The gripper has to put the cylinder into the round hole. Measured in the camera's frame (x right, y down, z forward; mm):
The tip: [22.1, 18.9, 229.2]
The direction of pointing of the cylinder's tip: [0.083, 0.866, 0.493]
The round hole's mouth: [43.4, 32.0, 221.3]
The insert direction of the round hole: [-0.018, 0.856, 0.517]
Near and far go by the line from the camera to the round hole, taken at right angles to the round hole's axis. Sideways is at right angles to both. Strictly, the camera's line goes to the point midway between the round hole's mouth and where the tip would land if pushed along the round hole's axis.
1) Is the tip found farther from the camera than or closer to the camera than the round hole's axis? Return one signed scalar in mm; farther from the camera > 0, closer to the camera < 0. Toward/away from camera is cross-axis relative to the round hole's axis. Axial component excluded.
9.1
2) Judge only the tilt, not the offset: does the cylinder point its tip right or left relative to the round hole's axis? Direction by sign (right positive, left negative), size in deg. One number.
6
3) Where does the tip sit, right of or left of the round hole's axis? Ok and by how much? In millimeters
left, 23.7 mm
